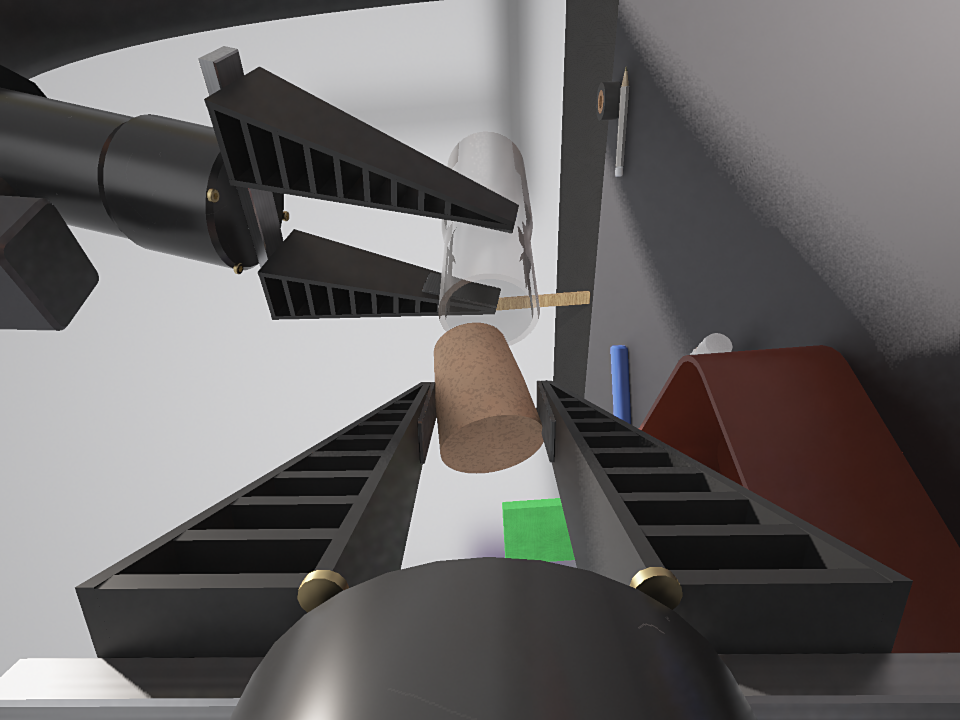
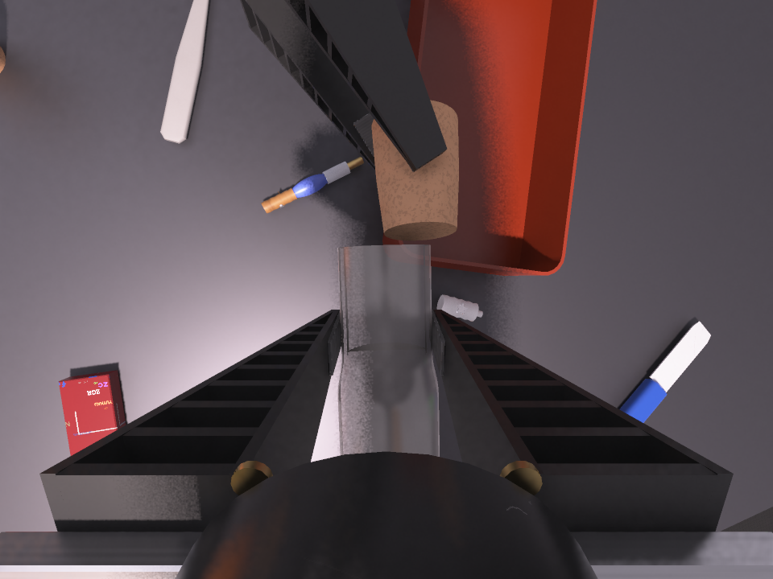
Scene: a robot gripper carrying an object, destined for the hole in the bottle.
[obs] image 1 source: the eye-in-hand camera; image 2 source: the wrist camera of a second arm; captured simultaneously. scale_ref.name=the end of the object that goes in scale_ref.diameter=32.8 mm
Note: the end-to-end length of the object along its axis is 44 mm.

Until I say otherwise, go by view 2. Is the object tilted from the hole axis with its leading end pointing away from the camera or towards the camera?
Towards
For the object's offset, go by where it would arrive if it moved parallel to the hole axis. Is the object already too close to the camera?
Yes
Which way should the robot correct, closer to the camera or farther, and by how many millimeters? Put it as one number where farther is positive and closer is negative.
+5 mm
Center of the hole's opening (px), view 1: [489, 314]
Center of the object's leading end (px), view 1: [470, 349]
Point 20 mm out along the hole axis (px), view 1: [490, 353]
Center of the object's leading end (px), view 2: [420, 232]
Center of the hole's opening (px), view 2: [384, 246]
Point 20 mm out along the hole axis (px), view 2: [382, 197]
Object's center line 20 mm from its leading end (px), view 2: [417, 183]
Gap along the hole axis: 5 mm
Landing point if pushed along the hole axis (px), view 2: [420, 245]
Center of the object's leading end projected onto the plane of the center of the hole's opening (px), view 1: [470, 340]
